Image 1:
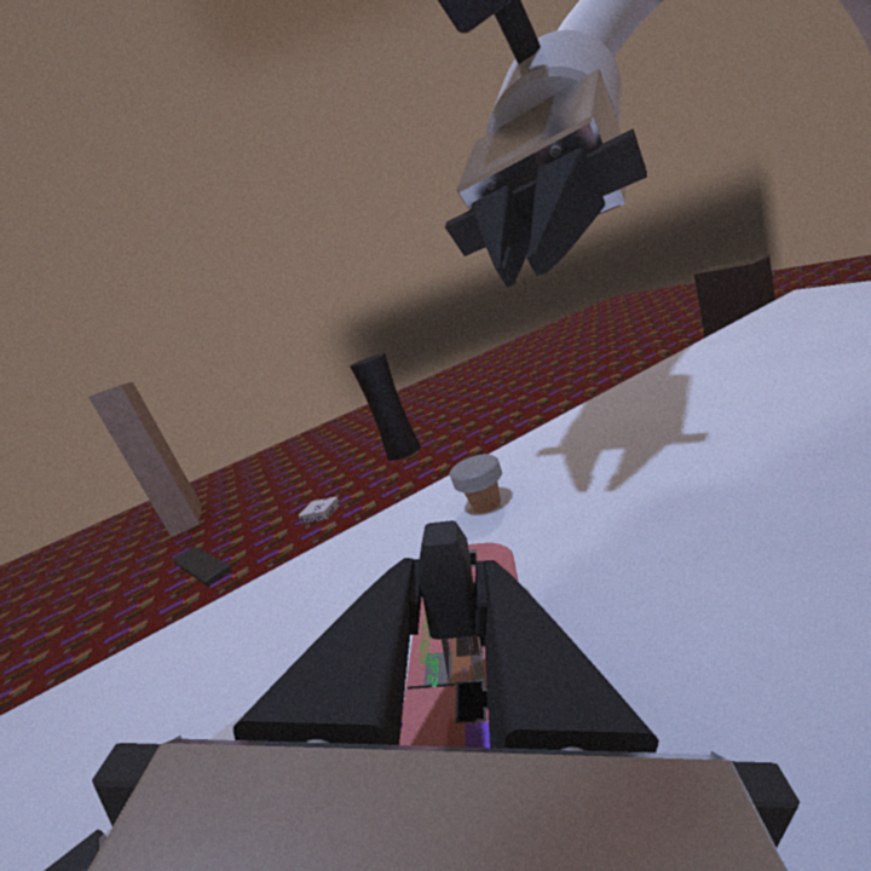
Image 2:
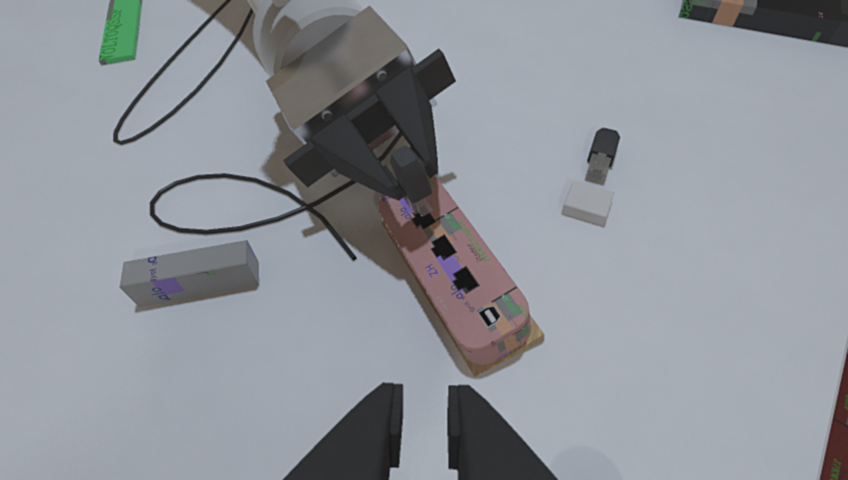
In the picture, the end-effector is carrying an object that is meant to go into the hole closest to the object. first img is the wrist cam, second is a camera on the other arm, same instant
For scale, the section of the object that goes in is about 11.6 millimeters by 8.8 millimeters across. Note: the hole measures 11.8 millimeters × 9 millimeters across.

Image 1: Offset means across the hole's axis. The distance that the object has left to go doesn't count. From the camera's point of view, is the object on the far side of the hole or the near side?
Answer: The far side

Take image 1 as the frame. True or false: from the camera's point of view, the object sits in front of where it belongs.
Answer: False

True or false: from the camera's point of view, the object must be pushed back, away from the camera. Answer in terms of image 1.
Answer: False

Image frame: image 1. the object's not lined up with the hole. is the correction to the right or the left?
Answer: to the right
